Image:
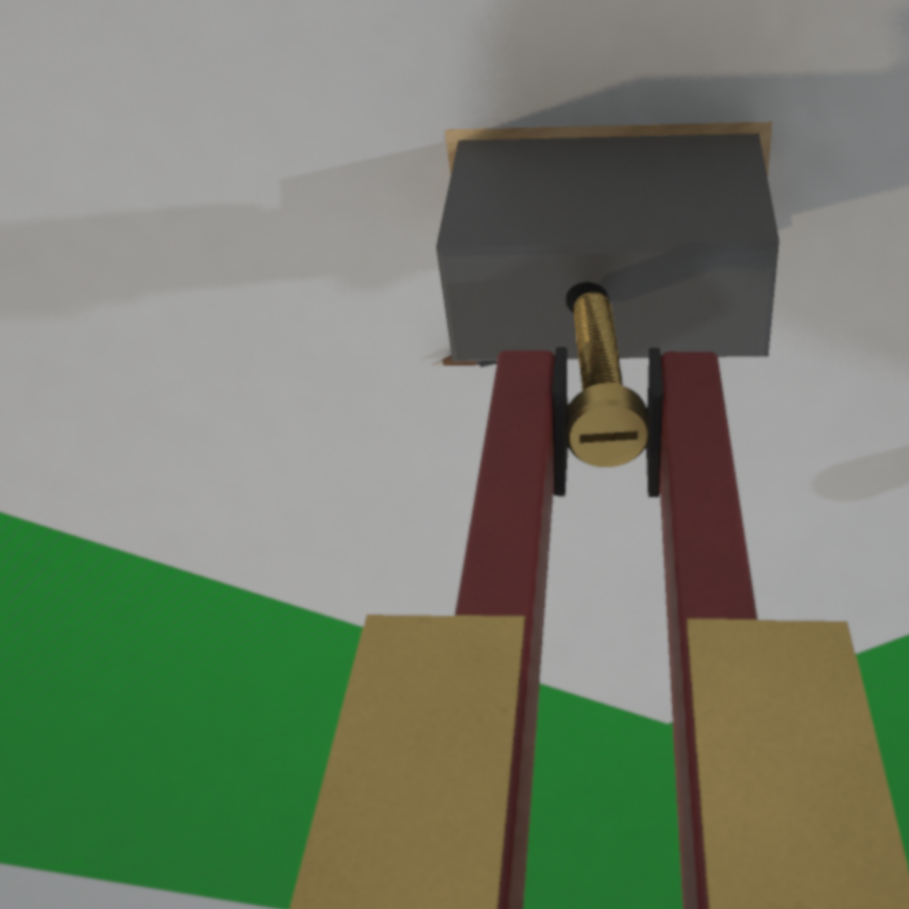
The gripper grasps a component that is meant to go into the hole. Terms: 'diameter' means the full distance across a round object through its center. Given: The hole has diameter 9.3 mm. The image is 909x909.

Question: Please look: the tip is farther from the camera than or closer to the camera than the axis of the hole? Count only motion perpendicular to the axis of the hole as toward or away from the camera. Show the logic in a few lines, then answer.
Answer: Tip at (592, 308), hole at (587, 299)
Gap along the axis ≈ 4.6 mm
Pushed straight in, it lands at (592, 295)
Its miss has a component of 5.0 px closer to the camera
Scale that way ≈ 3.83 px/mm
Offset = 5.0 / 3.83 = 1.3 mm
=> closer

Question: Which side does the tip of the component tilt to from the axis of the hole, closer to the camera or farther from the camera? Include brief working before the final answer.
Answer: If it were straight, the component would be seen about 37° from end-on
It's seen about 31° from end-on
Its back end leans 37 - 31 = 6° closer to the camera, so its tip points farther from the camera
=> farther

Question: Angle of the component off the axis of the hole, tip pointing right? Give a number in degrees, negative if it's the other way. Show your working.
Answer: Tip at (592, 308)
30 mm back along its center line: (602, 390)
If it were straight, that would be at (590, 403)
The difference has a component of 12.3 px right
At about 5.34 px/mm, that's 12.3 / 5.34 = 2.3 mm
Its back end leans asin(2.3 / 30) = 4° that way, so its tip points left
=> -4
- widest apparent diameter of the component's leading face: 37 px
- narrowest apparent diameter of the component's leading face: 31 px
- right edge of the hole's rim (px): (609, 300)
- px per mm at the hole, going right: 4.7
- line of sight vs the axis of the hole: 36°
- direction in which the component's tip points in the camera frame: [-0.05, -0.58, 0.81]
